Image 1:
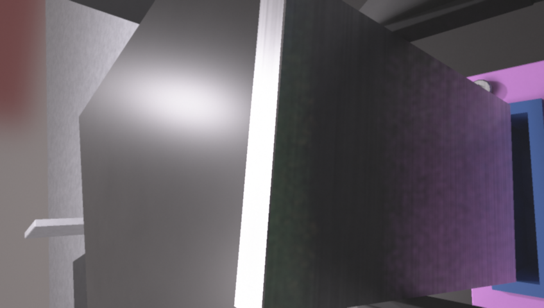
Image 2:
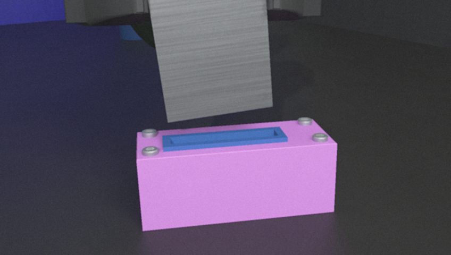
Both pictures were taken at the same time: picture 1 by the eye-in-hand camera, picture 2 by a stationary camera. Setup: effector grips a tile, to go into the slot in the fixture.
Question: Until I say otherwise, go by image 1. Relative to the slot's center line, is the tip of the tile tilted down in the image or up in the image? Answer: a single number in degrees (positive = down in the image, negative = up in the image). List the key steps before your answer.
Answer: Tip at [499, 190]
50 mm back along its center line: [378, 161]
If it were straight, that would be at [409, 186]
The difference has a component of 27.4 px up in the image
At about 6.21 px/mm, that's 27.4 / 6.21 = 4.4 mm
Its rear end leans asin(4.4 / 50) = 5° that way, so its tip points down in the image
=> 5

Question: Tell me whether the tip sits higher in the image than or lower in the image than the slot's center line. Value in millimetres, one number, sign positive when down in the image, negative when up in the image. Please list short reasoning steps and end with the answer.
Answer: Tip at [499, 190], slot at [516, 196]
Gap along the axis ≈ 11.4 mm
Pushed straight in, it lands at [511, 190]
Its miss has a component of 5.8 px up in the image
Scale that way ≈ 3.68 px/mm
Offset = 5.8 / 3.68 = 1.6 mm
=> -1.6

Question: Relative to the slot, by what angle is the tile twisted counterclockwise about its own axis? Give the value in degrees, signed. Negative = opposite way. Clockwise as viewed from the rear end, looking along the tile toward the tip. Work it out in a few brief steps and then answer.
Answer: Across its tip, its midline runs from [497, 107] to [502, 279]
Matched to the slot, that would run from [497, 107] to [502, 279]
So it's rolled about 0°
=> 0

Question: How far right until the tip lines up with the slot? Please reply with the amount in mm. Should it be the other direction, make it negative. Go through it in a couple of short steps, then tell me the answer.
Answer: Tip at [499, 190], slot at [516, 196]
Gap along the axis ≈ 11.4 mm
Pushed straight in, it lands at [511, 190]
Its miss has a component of 4.3 px left
Scale that way ≈ 4.29 px/mm
Offset = 4.3 / 4.29 = 1.0 mm
=> 1.0

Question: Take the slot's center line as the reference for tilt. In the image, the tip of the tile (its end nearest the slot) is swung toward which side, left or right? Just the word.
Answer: right

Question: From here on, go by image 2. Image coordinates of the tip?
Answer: [219, 111]

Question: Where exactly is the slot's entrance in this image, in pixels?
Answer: [223, 136]

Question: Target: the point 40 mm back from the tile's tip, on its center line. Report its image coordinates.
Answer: [209, 16]

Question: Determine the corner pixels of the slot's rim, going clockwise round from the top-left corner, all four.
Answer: [169, 137], [274, 129], [278, 135], [170, 143]

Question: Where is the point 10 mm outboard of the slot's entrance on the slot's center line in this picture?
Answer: [223, 114]

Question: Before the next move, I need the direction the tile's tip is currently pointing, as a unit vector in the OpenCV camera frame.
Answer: [0.10, 0.89, 0.44]

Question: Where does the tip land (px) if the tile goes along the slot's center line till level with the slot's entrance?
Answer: [220, 137]

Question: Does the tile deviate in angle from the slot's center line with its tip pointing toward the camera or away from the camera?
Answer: away

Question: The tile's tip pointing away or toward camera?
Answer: away
